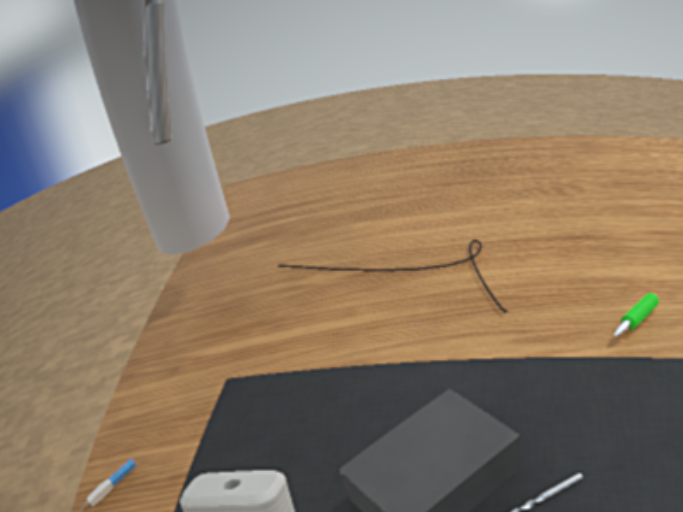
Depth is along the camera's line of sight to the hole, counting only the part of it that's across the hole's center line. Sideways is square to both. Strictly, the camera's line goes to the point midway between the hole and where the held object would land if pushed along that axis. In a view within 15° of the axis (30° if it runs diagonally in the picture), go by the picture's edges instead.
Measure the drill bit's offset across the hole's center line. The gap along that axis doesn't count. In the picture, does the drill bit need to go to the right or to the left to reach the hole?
It needs to go to the left.
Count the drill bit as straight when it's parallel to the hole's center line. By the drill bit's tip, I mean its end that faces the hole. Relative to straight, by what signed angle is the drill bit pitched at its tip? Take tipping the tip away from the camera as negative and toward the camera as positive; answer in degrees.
-17.1°
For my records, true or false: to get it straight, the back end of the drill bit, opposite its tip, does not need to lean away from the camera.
False
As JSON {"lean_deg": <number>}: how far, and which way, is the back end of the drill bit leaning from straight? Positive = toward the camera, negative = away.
{"lean_deg": 17.1}
